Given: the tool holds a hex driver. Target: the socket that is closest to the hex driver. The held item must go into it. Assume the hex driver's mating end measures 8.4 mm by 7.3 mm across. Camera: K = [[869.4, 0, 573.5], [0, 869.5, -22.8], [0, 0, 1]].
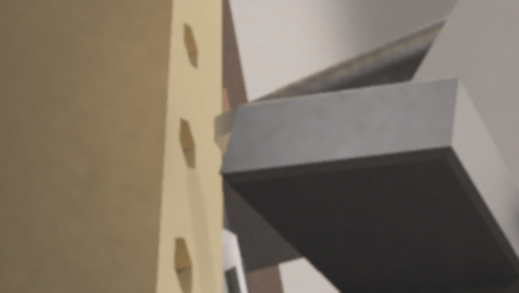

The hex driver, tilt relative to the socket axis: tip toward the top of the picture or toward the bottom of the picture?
down
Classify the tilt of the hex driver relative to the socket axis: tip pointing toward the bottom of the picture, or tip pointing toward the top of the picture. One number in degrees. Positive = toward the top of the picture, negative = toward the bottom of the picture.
-10
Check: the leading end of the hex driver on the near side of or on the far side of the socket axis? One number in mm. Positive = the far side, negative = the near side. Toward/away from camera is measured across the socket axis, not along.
-0.7
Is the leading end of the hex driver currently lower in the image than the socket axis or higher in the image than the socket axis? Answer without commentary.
lower
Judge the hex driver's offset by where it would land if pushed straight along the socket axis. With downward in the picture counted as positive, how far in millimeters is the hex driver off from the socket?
+0.9 mm
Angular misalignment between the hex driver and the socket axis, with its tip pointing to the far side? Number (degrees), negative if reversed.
+12
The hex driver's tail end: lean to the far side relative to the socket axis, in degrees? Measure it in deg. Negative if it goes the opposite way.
-12
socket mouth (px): [187, 143]
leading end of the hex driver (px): [225, 140]
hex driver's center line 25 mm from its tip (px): [376, 76]
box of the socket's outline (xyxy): [179, 117, 195, 169]
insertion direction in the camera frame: [-0.96, 0.21, -0.20]
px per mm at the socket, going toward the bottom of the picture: 6.6
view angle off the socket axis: 76 degrees
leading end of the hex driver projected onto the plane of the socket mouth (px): [187, 149]
